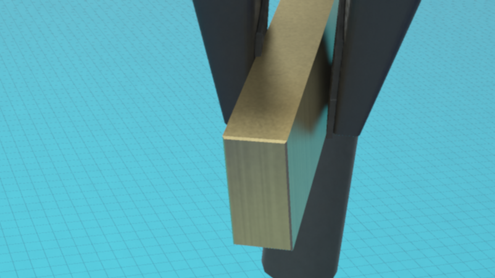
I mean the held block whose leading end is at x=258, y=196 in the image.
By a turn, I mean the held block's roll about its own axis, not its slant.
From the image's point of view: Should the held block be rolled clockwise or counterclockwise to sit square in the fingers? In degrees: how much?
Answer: clockwise, 6°

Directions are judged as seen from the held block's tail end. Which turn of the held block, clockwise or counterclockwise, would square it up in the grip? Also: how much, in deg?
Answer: counterclockwise, 6°

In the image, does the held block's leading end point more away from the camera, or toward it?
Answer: toward

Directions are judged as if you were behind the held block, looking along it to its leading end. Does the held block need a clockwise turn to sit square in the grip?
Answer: no

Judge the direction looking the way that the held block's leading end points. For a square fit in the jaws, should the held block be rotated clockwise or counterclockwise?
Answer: counterclockwise
